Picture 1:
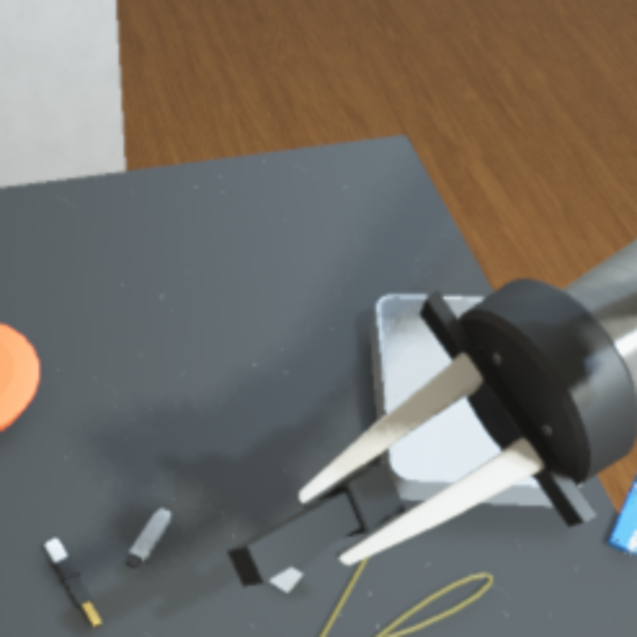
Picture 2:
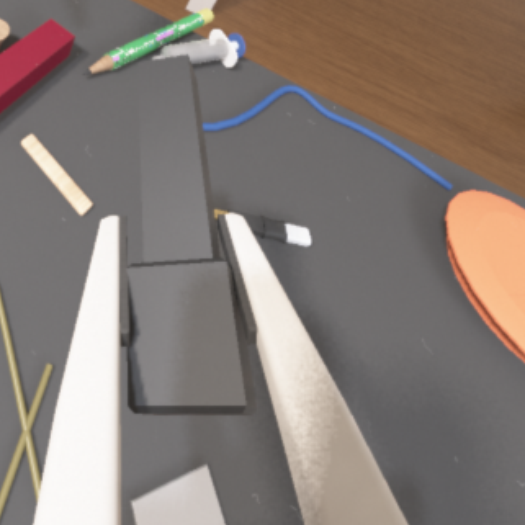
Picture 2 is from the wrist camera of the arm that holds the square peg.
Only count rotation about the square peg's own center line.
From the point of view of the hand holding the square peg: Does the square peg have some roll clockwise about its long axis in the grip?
no
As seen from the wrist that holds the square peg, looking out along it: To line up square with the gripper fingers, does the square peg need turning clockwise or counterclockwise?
clockwise
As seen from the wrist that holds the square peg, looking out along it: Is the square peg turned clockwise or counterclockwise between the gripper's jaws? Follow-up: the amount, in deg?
counterclockwise, 16°
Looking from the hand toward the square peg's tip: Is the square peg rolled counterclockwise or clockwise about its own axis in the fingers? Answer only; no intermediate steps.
counterclockwise
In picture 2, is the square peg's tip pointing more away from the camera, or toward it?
away
